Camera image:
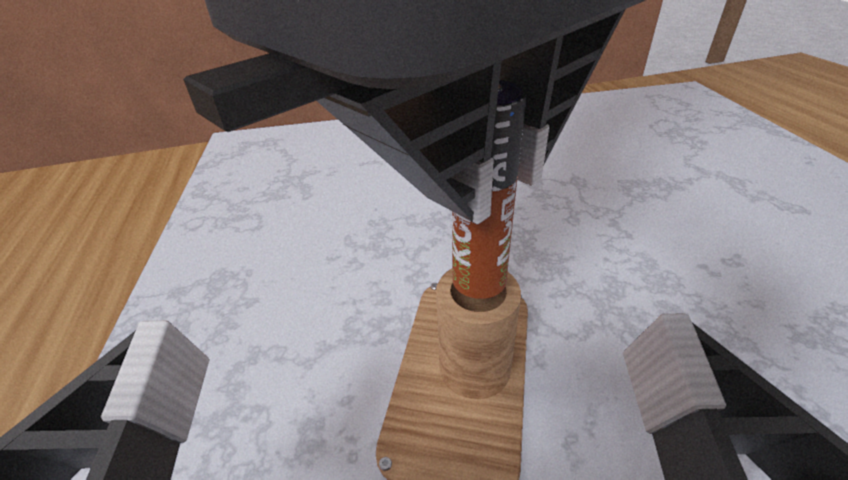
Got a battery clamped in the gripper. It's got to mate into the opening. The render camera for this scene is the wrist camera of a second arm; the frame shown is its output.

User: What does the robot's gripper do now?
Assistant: It's lined up and straight, so slide it straight in.
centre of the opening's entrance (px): (478, 290)
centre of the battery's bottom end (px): (479, 279)
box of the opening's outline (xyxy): [450, 270, 506, 312]
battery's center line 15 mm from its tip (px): (480, 245)
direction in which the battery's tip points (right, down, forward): [0.04, 0.78, 0.63]
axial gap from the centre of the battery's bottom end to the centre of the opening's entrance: 6 mm
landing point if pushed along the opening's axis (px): (478, 291)
